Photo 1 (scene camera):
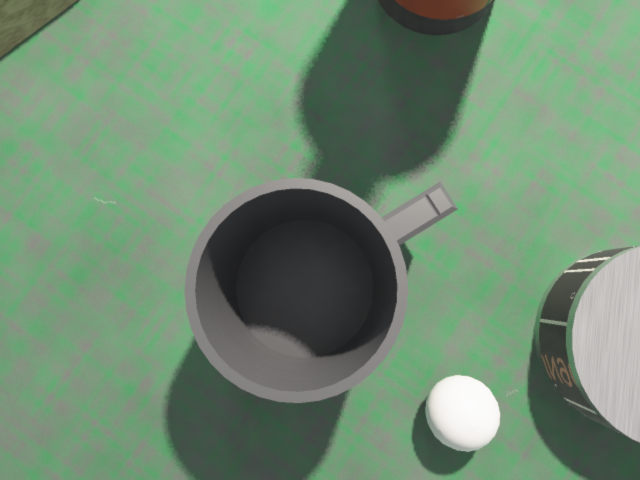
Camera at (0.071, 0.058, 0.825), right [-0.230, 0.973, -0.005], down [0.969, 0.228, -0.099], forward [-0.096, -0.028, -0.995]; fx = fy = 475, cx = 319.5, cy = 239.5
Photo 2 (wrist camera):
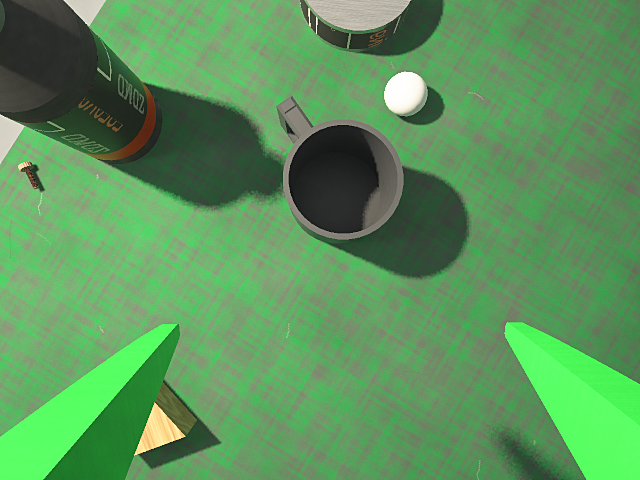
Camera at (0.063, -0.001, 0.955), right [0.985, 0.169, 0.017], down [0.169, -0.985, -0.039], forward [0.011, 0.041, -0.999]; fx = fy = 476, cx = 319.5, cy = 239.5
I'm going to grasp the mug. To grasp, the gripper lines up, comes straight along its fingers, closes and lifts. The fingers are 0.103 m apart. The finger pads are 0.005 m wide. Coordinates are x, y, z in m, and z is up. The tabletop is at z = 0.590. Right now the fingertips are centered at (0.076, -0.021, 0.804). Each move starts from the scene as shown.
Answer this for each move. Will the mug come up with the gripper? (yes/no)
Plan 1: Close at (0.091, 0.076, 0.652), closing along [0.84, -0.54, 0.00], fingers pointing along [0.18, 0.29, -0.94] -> no
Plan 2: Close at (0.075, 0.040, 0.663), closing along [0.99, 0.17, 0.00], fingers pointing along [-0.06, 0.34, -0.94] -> yes
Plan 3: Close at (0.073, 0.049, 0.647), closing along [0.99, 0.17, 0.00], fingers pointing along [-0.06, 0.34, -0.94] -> yes
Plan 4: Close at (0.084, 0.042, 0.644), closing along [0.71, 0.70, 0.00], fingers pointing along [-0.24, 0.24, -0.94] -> yes
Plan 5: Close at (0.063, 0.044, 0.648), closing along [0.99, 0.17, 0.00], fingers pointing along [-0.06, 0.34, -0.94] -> yes
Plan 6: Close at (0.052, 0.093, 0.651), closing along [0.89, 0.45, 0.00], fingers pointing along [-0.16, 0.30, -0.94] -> yes
